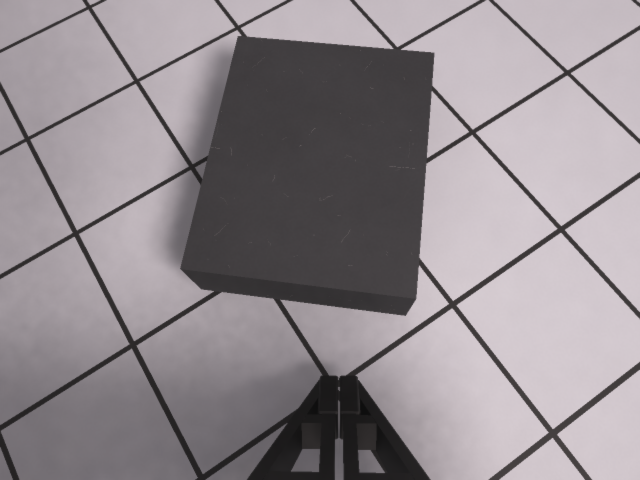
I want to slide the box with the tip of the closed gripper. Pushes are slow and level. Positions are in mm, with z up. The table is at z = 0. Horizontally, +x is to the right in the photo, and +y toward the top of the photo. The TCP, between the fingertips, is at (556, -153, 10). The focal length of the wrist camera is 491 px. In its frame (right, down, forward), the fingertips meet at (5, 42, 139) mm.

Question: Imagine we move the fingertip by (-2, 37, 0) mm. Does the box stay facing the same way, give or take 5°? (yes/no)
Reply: yes
